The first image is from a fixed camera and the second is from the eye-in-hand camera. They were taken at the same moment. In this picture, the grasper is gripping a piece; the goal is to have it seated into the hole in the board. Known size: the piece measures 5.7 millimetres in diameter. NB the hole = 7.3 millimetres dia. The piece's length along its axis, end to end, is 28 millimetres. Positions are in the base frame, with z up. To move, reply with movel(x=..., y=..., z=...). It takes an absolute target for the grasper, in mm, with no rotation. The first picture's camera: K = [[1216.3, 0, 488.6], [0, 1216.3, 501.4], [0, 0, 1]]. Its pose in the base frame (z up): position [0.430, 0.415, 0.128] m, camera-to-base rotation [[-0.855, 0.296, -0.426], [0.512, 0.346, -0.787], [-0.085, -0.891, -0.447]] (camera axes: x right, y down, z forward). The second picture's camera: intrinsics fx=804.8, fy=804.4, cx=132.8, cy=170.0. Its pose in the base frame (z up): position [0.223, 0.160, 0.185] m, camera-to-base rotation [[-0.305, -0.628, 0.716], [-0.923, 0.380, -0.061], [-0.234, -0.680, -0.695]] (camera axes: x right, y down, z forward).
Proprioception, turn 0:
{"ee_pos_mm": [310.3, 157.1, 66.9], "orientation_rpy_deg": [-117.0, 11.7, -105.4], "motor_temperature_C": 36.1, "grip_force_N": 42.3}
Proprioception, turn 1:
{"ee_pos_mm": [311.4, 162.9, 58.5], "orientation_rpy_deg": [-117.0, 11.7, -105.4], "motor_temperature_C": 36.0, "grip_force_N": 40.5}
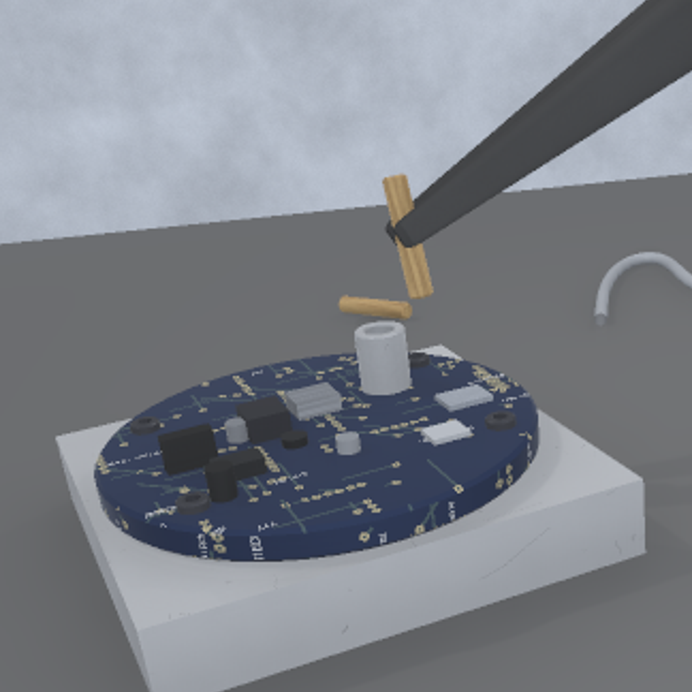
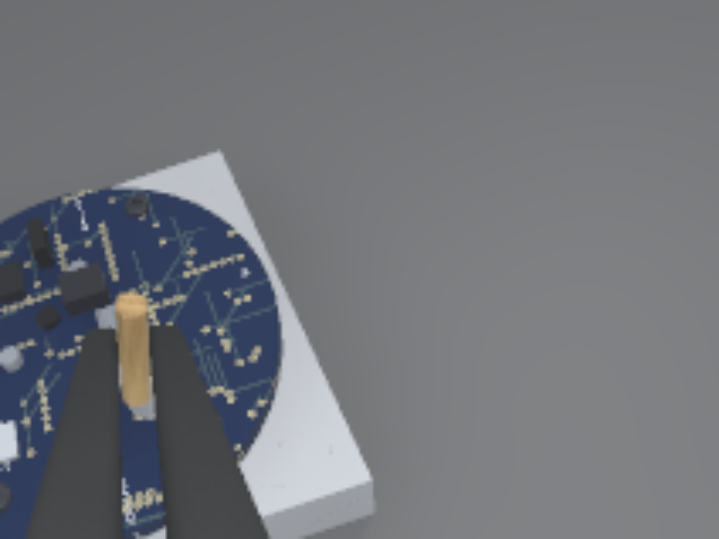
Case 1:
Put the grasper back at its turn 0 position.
movel(x=310.3, y=157.1, z=66.9)
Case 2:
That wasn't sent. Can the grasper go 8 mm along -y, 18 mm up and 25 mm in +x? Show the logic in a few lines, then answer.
Now at [311.4, 162.9, 58.5]
Move by [25.0, -8.0, 18.0]
x: 311.4 + 25.0 = 336.4
y: 162.9 - 8.0 = 154.9
z: 58.5 + 18.0 = 76.5
=> movel(x=336.4, y=154.9, z=76.5)
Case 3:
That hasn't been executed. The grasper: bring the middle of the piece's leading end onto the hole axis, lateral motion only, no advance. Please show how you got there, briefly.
Now at [311.4, 162.9, 58.5]
Move by [10.8, -2.5, 0.0]
x: 311.4 + 10.8 = 322.2
y: 162.9 - 2.5 = 160.4
z: 58.5 + 0.0 = 58.5
=> movel(x=322.2, y=160.4, z=58.5)
